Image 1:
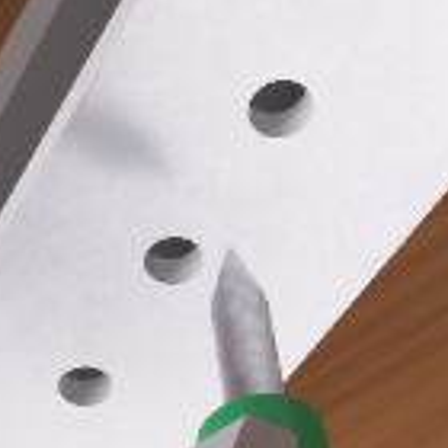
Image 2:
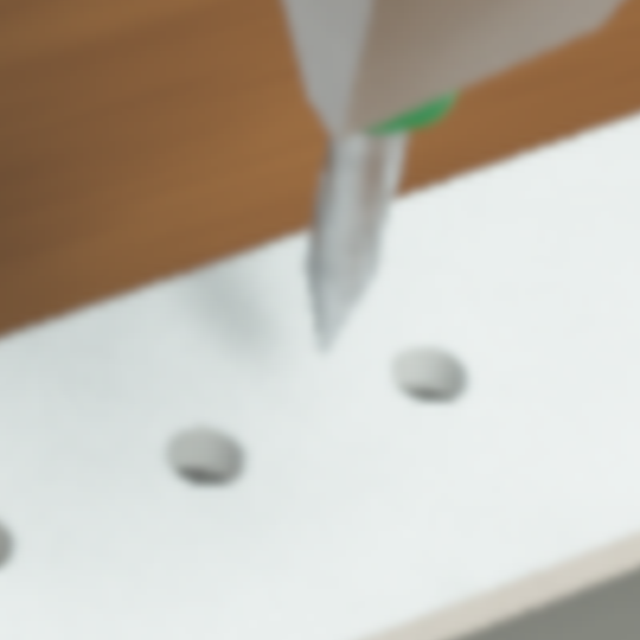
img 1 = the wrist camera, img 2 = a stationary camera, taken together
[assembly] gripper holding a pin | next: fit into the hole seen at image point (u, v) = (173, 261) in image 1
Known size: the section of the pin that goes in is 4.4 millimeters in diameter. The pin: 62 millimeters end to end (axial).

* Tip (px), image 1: [230, 251]
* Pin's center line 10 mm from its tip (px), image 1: [244, 336]
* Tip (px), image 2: [323, 350]
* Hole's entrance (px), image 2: [206, 456]
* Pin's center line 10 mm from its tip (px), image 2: [350, 221]
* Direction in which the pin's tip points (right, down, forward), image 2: [-0.13, 0.58, 0.80]
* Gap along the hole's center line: 6.3 mm
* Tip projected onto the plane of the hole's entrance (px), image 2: [307, 426]
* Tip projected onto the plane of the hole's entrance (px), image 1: [222, 202]

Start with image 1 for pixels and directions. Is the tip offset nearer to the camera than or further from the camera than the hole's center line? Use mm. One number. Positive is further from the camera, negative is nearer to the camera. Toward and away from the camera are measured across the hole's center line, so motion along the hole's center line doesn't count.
-5.3

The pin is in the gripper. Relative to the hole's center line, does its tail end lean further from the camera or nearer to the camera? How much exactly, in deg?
1° nearer

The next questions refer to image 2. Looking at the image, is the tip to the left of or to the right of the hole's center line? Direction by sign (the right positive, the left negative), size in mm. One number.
5.6

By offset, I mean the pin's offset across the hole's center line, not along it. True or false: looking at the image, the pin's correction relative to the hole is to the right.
False
